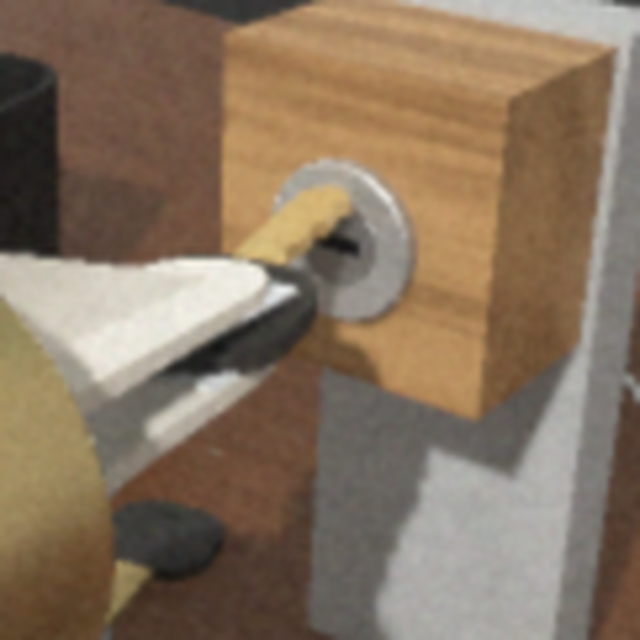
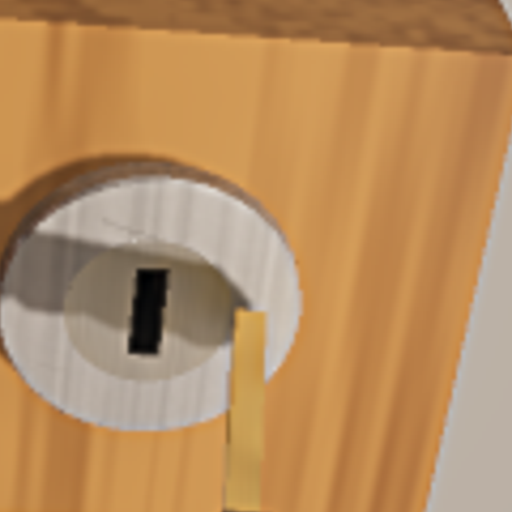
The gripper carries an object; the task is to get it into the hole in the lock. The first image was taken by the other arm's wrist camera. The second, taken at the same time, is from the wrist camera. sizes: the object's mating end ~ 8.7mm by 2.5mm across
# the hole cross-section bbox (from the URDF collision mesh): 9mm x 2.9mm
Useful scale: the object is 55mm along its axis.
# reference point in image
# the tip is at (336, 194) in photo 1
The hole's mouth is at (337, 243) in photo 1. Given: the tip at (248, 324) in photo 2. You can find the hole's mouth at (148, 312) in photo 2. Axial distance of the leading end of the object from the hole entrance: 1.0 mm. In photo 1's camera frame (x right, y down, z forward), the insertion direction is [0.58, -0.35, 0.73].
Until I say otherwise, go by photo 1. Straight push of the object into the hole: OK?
Not yet. Tilt the object's back end 10 degrees up in the image and 4 degrees farther from the camera, pivoting on its tip. Roll it 2 degrees clockwise, as seen from its back end. Shift the object 7.0 mm down in the image and 5.0 mm farther from the camera. Then guide it straight in.
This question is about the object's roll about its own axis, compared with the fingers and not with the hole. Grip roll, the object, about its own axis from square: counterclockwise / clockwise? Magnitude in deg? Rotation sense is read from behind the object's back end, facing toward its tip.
clockwise, 5 degrees
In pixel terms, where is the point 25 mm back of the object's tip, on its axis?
(263, 262)
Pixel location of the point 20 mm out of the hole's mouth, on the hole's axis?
(263, 282)
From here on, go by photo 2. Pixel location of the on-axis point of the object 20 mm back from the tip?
(239, 500)
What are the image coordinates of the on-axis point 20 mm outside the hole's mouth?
(157, 458)
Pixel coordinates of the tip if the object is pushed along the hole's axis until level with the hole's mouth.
(247, 318)
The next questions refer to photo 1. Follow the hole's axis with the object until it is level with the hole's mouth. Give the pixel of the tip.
(339, 192)
